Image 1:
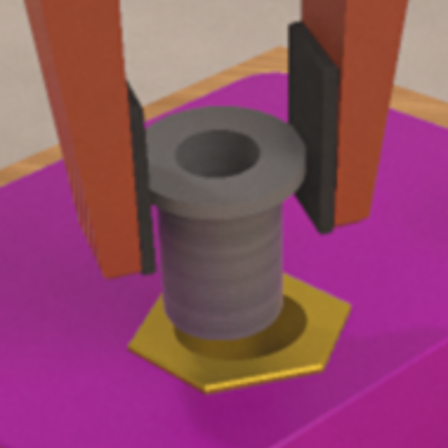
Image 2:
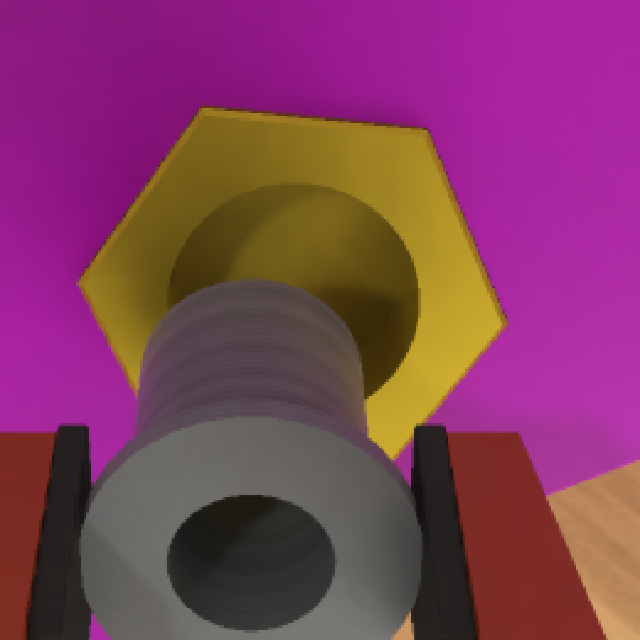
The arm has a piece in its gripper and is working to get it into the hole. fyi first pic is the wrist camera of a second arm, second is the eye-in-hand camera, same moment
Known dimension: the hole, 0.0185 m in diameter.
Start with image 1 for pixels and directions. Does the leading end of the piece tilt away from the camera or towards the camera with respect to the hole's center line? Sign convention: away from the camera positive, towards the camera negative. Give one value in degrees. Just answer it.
7
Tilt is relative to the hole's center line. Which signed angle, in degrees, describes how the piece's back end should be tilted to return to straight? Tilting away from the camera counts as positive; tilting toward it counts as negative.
+7°
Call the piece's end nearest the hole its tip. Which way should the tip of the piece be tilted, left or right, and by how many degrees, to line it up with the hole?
Right, 2 degrees
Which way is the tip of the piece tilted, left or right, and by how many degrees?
Left, 2 degrees
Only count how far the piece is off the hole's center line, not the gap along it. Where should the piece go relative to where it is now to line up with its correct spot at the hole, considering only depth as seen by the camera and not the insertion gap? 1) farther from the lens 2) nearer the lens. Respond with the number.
1
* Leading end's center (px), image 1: x=222, y=301
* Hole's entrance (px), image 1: x=240, y=323
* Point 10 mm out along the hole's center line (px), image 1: x=235, y=258
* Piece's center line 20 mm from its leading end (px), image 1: x=218, y=171
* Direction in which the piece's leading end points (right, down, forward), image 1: [0.03, 0.66, 0.75]
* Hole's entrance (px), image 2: x=293, y=306
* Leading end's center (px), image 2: x=251, y=378
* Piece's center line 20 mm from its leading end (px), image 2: x=251, y=541
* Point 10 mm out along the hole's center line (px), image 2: x=296, y=358
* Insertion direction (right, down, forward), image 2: [0.00, -0.48, 0.88]
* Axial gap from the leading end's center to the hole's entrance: 6.0 mm
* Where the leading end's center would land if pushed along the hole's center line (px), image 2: x=251, y=346
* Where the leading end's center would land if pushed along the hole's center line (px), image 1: x=226, y=339
